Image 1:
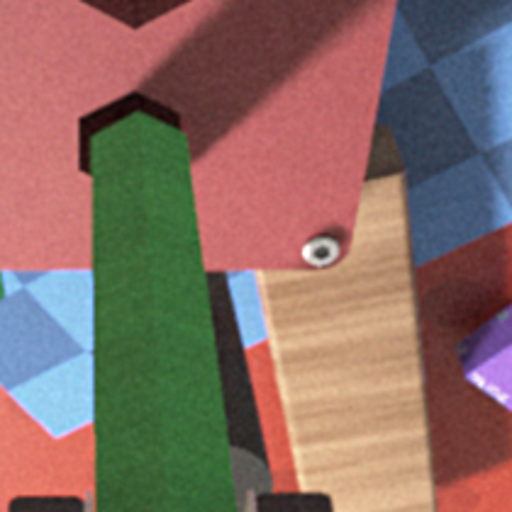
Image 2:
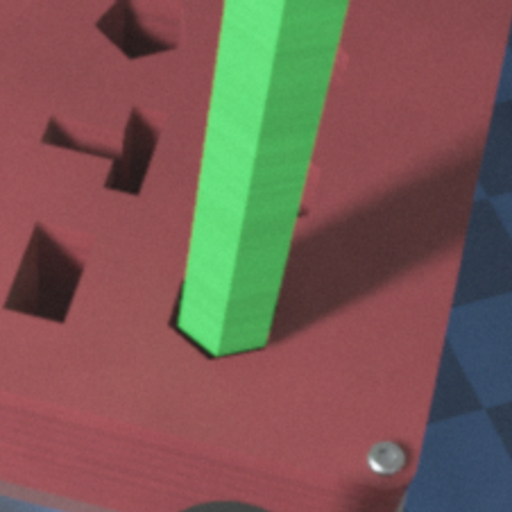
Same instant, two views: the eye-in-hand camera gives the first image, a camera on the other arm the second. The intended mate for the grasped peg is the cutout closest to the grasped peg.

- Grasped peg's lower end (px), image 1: [138, 159]
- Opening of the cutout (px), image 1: [132, 144]
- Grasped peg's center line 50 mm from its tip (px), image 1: [153, 364]
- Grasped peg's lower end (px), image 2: [227, 315]
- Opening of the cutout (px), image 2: [222, 314]
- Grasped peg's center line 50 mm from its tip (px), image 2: [267, 107]
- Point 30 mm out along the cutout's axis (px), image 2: [242, 203]
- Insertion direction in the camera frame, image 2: [-0.03, 0.45, 0.89]
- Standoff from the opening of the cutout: 2 mm
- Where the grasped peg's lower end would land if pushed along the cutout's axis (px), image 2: [226, 322]
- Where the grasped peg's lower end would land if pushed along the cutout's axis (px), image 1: [138, 152]

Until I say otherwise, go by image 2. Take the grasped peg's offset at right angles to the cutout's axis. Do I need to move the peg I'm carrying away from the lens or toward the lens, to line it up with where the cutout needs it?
I need to move it away from the lens.

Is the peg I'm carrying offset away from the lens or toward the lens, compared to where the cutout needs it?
It's offset toward the lens.

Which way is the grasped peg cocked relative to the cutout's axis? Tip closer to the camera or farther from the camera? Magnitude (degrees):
Closer, 1.0°
